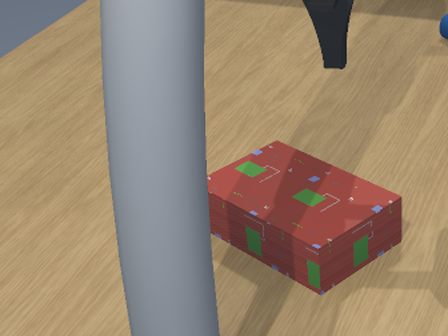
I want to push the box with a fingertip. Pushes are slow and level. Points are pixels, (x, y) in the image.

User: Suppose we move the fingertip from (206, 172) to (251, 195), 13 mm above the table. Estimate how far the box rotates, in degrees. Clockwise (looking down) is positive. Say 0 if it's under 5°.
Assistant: 0
